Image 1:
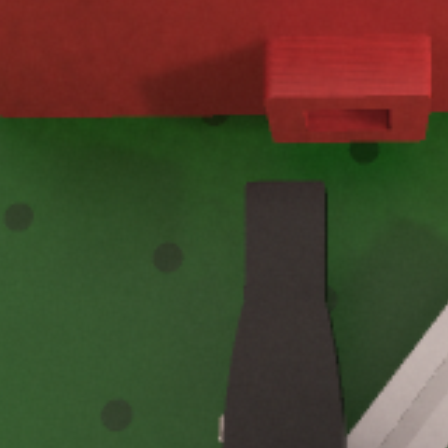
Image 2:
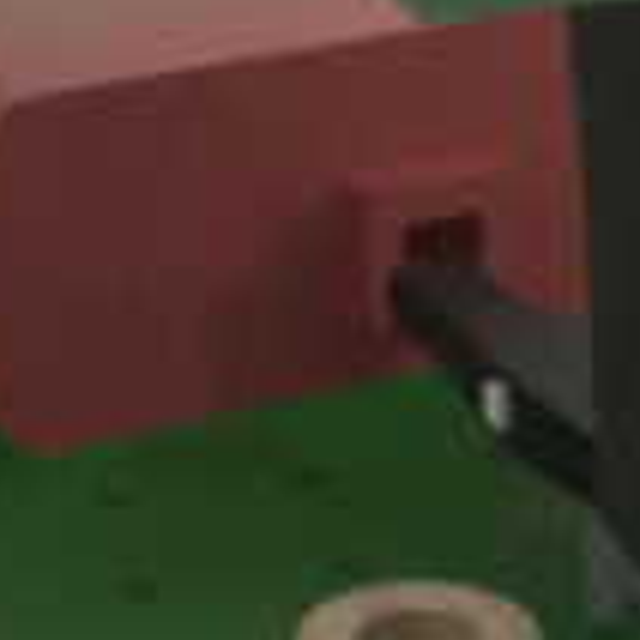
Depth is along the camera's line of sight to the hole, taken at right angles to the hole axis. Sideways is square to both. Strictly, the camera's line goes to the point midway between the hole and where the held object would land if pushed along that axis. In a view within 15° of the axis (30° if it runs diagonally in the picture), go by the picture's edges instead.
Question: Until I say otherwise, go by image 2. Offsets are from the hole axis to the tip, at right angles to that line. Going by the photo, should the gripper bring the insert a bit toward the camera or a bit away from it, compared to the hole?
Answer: A bit away from the camera, 6 mm.

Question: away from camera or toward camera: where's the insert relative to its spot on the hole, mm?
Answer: toward camera, 6 mm

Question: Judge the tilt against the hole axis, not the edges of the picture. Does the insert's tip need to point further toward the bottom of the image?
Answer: Yes

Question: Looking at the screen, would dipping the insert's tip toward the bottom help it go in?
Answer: Yes

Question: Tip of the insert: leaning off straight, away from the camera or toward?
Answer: Toward

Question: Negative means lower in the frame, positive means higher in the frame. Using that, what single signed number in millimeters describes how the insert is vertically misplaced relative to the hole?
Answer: -5 mm

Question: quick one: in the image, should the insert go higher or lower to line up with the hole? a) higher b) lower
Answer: a

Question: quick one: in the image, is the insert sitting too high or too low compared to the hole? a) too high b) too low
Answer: b
